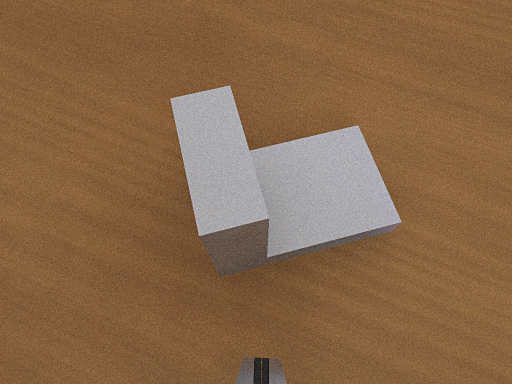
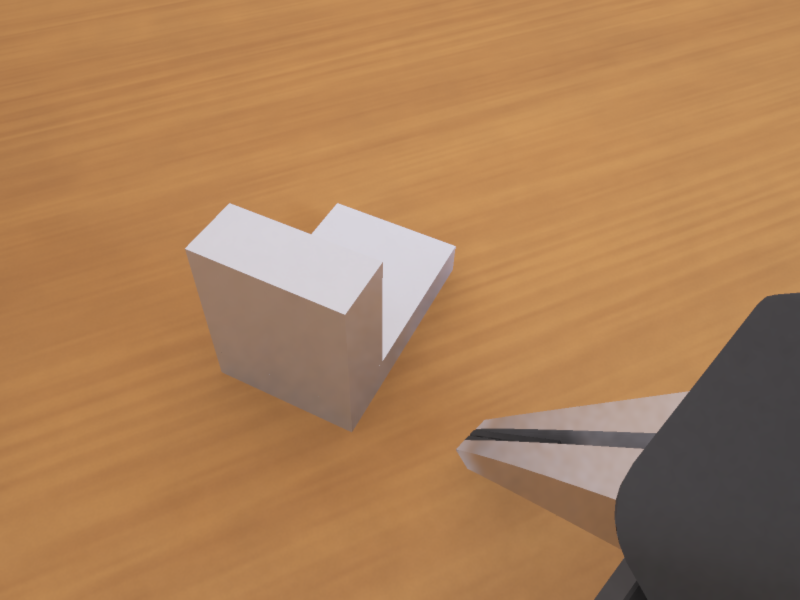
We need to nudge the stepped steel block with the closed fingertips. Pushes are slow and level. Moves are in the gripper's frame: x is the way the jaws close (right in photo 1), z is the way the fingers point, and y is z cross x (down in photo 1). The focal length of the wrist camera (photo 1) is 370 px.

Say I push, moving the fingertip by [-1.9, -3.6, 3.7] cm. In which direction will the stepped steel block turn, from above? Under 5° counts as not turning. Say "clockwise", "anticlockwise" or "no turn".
clockwise

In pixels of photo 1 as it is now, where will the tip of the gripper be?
[219, 224]

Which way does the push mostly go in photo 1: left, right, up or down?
up
